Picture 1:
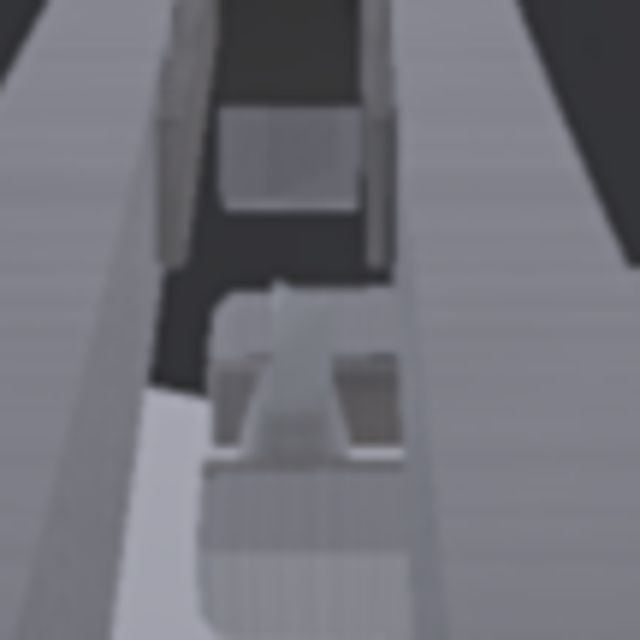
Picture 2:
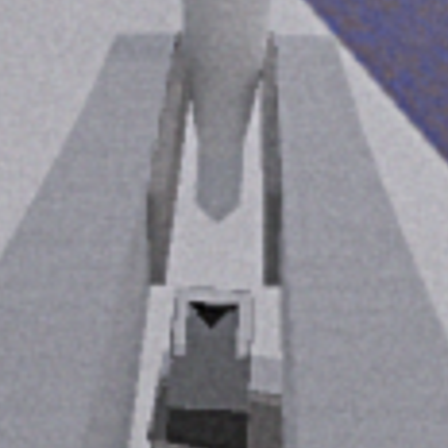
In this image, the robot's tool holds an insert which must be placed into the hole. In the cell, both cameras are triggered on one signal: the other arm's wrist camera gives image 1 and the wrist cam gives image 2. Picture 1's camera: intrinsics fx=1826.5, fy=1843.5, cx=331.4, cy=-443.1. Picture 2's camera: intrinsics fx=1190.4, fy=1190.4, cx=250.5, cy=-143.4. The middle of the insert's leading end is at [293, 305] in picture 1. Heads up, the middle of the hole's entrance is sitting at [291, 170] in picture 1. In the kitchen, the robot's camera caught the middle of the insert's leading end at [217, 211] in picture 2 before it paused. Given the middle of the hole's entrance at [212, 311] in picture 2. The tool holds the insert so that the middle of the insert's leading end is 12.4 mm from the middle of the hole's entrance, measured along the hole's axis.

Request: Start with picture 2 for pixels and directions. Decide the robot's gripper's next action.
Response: It's lined up and straight, so slide it straight in.
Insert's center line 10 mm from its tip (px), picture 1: [293, 407]
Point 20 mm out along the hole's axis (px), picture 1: [293, 382]
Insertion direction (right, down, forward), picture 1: [0.00, -0.94, -0.35]
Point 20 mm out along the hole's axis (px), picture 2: [219, 148]
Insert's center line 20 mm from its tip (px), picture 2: [224, 42]
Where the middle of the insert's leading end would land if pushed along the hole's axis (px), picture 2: [213, 311]
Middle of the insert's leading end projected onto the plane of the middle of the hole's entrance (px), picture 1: [291, 171]
